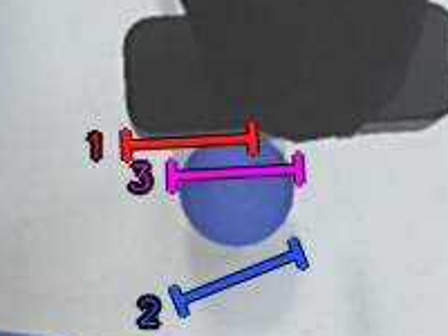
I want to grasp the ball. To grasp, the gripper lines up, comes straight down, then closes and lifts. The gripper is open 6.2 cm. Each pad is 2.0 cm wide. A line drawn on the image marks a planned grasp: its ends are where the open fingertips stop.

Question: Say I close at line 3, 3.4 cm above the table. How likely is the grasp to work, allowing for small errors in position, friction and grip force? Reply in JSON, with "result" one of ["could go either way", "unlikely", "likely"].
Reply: {"result": "likely"}
